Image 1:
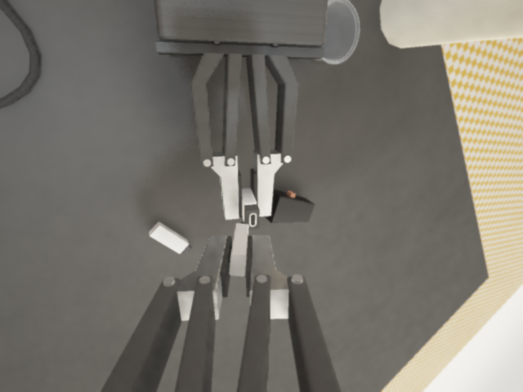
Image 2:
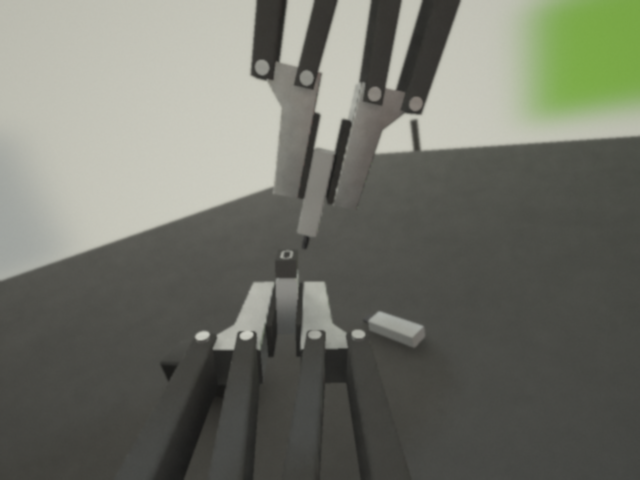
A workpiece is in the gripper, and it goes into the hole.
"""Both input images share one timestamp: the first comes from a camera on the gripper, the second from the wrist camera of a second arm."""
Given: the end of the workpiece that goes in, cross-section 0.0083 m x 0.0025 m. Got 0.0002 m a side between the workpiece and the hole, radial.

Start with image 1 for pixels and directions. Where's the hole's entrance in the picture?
[253, 219]
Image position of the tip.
[242, 227]
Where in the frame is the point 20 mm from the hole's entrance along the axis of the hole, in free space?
[259, 237]
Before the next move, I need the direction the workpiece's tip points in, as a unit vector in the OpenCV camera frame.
[-0.01, -0.37, 0.93]
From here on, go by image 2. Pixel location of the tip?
[304, 245]
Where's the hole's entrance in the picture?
[286, 254]
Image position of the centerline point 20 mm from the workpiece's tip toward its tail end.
[314, 201]
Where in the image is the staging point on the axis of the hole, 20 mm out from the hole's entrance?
[285, 208]
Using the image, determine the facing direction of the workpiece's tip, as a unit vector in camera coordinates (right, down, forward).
[-0.21, 0.91, 0.35]
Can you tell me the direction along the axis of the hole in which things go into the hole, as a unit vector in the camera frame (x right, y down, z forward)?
[0.00, 0.96, 0.28]
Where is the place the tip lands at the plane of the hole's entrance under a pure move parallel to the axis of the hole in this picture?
[305, 252]
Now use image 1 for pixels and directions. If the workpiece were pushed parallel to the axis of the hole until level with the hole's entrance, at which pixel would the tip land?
[241, 224]
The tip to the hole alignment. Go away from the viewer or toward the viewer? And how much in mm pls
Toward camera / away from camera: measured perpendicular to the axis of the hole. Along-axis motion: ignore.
1 mm toward
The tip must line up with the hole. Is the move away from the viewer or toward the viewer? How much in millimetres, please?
1 mm toward
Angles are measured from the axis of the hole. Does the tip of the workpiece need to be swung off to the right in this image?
No.
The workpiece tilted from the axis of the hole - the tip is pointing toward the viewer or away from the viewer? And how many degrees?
8° away
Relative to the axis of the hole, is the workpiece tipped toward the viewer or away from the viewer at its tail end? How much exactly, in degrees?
8° toward
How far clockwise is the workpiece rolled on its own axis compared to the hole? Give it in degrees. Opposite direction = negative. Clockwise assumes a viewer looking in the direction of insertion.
6
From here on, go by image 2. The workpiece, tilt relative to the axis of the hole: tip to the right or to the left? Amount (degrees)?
12° left
